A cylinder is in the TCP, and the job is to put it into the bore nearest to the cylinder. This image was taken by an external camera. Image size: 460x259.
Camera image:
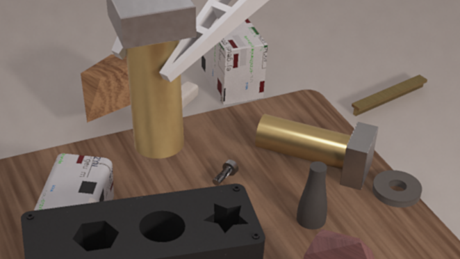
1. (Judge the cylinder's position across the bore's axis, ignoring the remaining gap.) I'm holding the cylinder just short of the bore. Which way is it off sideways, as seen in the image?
Left.
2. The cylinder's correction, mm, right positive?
1.4 mm
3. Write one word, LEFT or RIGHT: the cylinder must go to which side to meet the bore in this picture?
RIGHT
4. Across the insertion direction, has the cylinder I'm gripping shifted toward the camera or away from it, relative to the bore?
It has shifted toward the camera.
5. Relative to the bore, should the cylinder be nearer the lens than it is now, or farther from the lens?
Farther
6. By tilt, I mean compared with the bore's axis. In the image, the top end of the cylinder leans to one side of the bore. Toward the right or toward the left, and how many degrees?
Toward the left, 3°
